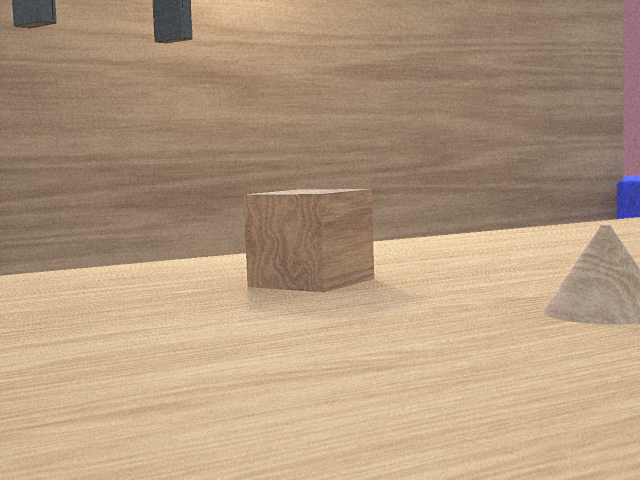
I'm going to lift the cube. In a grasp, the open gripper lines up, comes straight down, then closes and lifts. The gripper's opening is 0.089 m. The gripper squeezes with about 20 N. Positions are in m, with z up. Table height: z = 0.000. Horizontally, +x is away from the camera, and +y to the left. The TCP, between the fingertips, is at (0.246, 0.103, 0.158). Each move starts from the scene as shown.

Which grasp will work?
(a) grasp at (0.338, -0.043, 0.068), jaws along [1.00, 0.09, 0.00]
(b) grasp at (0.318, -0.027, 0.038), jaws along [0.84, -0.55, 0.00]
(b)
